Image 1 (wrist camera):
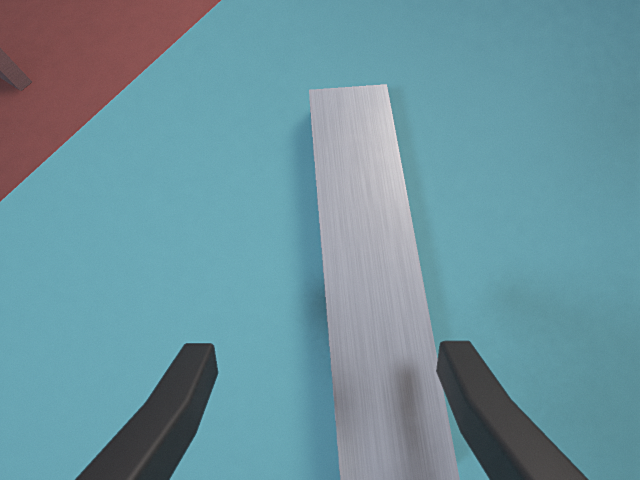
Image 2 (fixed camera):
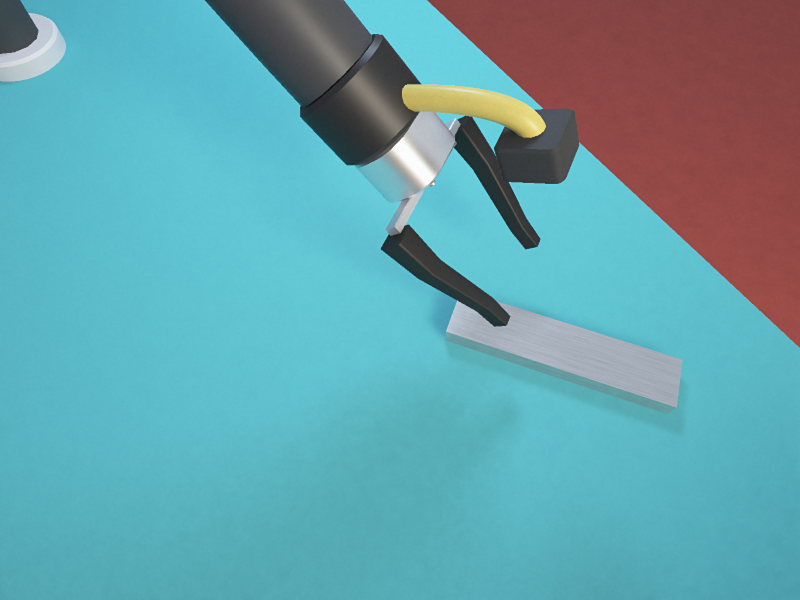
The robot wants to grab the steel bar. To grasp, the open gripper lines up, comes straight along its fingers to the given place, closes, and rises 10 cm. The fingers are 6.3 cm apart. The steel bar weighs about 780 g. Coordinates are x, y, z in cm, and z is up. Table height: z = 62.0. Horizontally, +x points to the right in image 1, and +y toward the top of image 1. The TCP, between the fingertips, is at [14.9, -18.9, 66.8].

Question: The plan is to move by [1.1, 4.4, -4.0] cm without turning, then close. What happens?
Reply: It's held firmly, and lifts cleanly.
